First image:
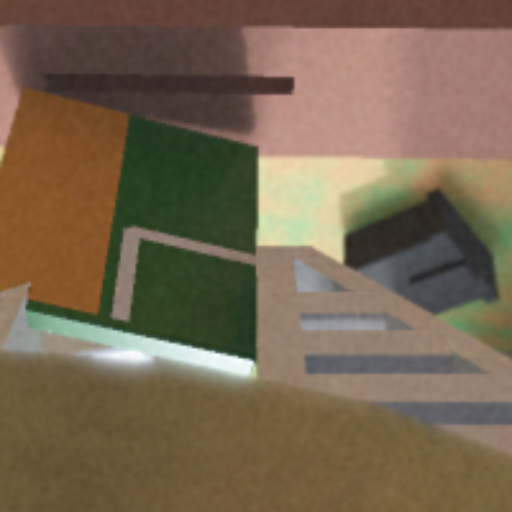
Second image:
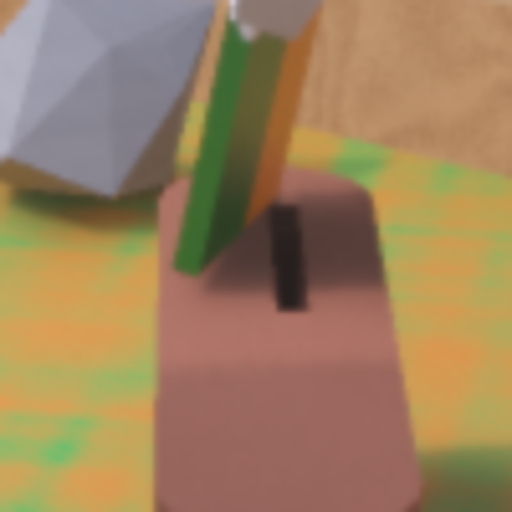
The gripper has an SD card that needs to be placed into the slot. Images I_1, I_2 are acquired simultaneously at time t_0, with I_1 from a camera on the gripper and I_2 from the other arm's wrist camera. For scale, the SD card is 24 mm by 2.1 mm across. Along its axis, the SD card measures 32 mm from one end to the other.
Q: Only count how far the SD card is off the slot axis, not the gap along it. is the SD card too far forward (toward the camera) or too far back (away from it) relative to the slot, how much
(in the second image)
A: too far back, 2.9 mm

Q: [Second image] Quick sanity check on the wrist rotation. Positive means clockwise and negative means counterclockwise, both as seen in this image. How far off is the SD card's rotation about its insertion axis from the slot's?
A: 16°

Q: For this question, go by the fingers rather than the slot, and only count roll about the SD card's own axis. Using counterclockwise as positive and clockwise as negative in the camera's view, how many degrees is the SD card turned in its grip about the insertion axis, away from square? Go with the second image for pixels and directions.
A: -16°

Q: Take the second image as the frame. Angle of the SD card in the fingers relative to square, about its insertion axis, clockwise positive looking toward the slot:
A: +16°

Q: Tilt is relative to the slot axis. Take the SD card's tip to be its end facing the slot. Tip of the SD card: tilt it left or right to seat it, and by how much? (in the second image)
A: Right by 12°

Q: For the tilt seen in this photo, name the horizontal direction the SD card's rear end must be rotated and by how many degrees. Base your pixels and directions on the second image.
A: Left, 12°

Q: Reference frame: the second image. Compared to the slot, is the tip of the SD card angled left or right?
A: Left.

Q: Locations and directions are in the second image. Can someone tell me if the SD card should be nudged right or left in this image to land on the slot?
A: It should be nudged right.
